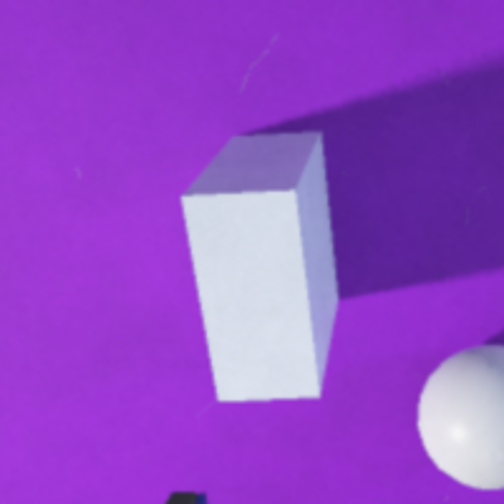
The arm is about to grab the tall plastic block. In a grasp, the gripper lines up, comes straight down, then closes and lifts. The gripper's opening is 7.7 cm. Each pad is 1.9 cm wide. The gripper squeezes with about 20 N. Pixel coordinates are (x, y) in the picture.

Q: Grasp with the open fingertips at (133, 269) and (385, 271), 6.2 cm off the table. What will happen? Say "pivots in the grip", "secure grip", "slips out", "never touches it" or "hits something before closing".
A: secure grip
